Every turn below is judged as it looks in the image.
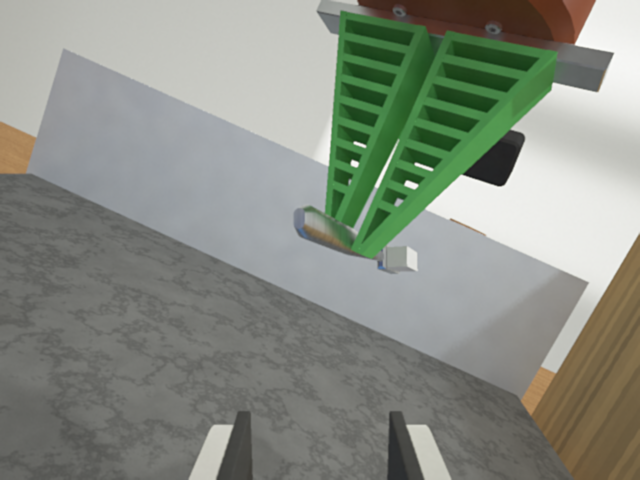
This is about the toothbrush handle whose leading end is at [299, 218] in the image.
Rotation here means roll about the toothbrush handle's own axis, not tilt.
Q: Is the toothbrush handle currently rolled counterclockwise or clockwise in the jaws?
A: counterclockwise
